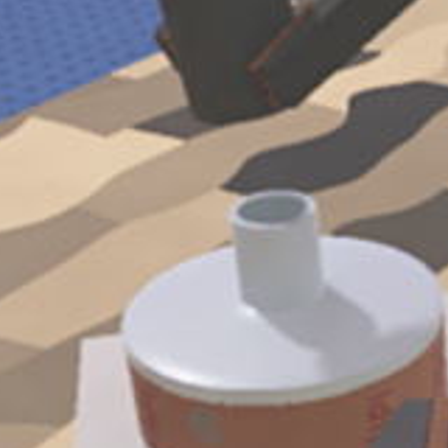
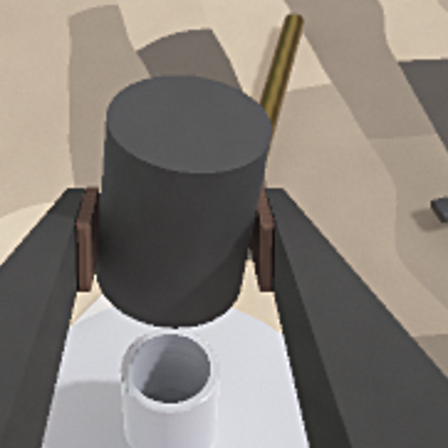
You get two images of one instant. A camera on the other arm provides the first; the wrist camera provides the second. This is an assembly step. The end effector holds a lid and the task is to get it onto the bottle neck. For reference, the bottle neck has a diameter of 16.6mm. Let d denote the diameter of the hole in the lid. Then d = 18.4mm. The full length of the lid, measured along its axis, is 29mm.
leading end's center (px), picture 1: (252, 100)
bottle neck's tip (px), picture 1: (272, 208)
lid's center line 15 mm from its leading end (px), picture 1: (230, 21)
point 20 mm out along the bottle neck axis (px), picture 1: (260, 109)
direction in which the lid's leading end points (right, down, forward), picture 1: [0.17, 0.86, 0.48]
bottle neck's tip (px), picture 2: (170, 367)
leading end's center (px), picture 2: (169, 273)
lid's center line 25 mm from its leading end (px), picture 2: (186, 143)
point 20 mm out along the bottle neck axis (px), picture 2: (169, 291)
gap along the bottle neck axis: 22.2 mm
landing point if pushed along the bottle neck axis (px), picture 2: (169, 359)
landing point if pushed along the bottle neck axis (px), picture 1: (265, 211)

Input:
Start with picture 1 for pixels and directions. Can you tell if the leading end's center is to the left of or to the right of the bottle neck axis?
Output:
left

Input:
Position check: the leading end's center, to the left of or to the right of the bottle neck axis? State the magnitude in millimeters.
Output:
left, 1.3 mm

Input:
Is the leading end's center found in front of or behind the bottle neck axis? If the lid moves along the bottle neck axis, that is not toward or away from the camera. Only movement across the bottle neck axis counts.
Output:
in front

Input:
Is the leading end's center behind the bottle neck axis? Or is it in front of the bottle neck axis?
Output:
in front

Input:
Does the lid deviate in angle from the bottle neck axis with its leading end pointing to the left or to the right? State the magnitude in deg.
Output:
right, 8°

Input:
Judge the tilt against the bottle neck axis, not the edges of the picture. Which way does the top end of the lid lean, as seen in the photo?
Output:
Left
